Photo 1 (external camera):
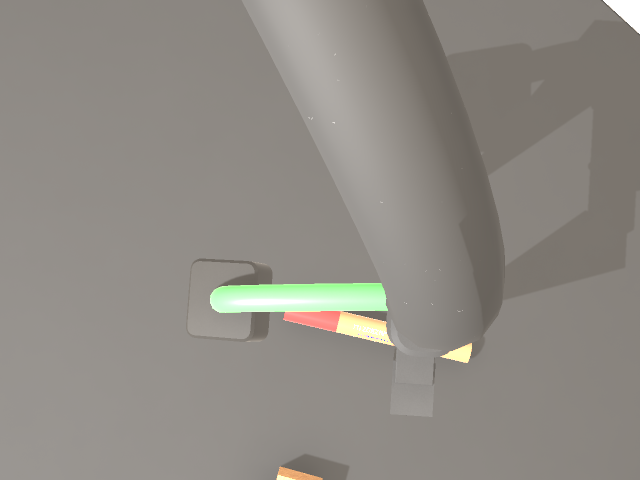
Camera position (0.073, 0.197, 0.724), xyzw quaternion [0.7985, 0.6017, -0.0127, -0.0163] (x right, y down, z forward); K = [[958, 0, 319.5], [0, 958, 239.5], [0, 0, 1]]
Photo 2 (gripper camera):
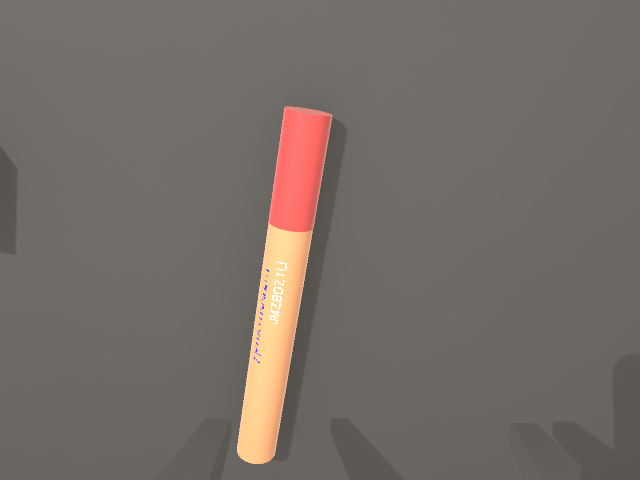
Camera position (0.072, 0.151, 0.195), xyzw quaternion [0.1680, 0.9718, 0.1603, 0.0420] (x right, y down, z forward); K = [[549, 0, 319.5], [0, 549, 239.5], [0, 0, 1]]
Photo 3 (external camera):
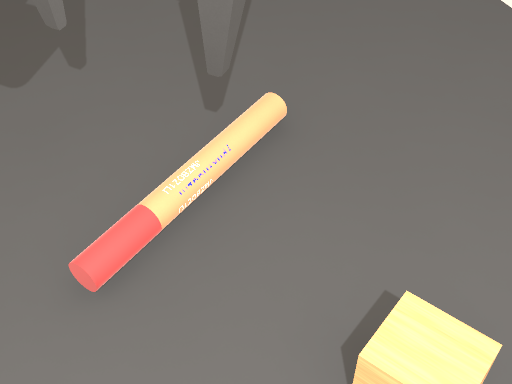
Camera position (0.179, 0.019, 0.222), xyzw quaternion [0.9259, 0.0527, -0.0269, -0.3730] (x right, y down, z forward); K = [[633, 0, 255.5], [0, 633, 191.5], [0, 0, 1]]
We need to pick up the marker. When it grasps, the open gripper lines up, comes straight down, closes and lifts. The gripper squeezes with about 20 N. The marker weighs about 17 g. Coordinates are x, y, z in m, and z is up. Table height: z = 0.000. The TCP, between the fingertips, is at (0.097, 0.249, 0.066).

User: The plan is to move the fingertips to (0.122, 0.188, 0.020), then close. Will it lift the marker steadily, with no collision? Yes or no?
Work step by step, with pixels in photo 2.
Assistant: Open fingertips: (114, 213) and (347, 214)
Their height above the table: 0.020 m
Way in: clear.
Between the pads: nothing. They close 0.003 m short of it.
Answer: No
